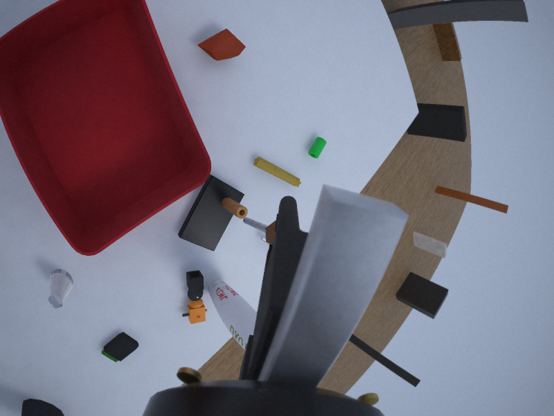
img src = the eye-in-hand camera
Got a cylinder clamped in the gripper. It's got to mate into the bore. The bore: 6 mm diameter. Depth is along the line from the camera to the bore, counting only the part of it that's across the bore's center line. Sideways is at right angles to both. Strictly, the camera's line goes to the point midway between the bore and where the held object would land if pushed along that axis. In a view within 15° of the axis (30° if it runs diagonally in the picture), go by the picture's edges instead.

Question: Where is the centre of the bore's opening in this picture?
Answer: (242, 212)
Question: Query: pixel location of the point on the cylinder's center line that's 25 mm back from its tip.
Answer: (258, 225)
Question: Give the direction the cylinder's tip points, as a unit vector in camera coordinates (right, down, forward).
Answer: [-0.49, -0.12, 0.86]
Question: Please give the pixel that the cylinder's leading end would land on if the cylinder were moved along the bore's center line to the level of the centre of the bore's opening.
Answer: (236, 214)
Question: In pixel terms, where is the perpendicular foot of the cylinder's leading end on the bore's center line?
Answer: (251, 218)
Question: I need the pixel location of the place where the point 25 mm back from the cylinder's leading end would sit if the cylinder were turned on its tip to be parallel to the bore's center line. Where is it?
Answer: (260, 229)
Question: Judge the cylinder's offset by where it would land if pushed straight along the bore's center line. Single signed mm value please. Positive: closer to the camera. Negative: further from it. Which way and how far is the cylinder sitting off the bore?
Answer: 4
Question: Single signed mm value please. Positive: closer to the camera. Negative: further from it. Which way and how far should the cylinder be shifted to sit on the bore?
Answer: -4
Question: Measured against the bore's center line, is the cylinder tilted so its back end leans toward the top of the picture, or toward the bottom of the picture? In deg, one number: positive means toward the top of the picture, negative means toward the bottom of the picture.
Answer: 4
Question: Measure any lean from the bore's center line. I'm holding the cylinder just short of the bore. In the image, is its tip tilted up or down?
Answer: Down
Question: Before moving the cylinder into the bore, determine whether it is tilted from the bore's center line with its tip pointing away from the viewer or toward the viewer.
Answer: Away
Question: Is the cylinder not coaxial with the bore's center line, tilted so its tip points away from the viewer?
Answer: Yes
